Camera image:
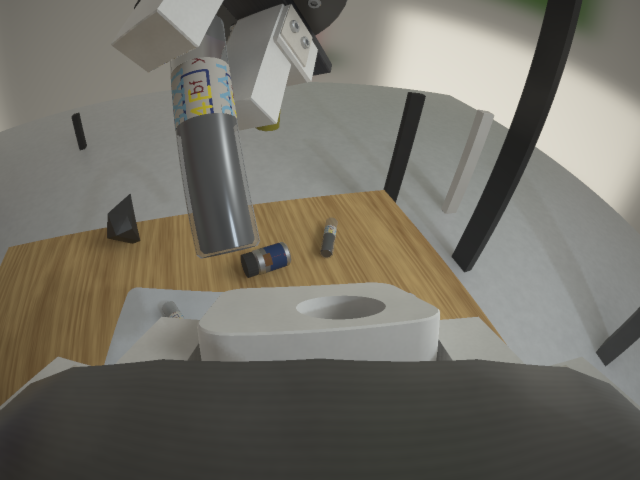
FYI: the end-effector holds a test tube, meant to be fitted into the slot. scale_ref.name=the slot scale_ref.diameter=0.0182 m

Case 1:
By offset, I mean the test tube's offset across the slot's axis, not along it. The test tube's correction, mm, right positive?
24 mm
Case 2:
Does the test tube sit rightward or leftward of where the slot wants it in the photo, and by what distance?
Leftward, 24 mm
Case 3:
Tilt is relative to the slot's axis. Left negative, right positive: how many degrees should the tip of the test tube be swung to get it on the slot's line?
-11°
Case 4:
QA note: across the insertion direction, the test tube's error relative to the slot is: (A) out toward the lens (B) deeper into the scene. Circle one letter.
B
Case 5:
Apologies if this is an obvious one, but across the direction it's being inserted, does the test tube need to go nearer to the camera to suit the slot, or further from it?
nearer
